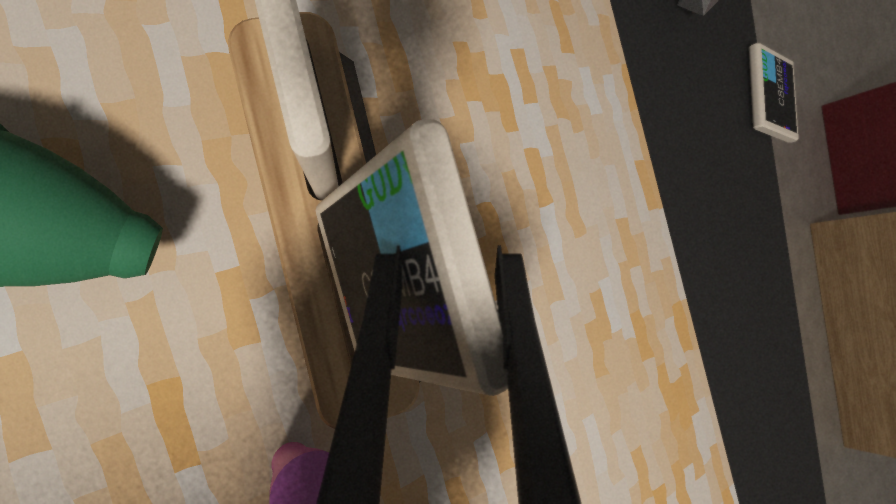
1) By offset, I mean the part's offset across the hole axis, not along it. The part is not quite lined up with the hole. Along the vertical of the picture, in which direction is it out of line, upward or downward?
Upward

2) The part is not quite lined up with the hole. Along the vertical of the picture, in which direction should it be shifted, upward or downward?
Downward

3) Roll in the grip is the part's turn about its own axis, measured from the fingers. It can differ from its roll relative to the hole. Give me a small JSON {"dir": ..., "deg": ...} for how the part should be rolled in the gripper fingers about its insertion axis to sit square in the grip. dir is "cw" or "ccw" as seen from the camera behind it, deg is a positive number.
{"dir": "cw", "deg": 18}

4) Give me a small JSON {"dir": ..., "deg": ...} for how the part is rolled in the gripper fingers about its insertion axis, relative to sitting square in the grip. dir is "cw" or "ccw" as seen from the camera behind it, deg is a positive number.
{"dir": "ccw", "deg": 18}

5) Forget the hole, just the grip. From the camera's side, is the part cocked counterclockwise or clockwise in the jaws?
counterclockwise

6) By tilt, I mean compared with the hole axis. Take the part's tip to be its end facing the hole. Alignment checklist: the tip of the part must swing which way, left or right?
right

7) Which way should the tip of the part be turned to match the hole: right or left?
Right

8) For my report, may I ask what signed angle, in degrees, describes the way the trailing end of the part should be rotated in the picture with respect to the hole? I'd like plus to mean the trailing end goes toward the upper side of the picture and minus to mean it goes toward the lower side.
-6°

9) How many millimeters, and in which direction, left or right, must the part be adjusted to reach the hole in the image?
1.1 mm, right

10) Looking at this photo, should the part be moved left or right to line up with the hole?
It should be moved right.

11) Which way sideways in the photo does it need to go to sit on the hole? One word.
right

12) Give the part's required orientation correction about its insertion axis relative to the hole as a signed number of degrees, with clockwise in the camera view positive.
2°

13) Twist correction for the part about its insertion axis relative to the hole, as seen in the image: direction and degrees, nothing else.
clockwise 2°
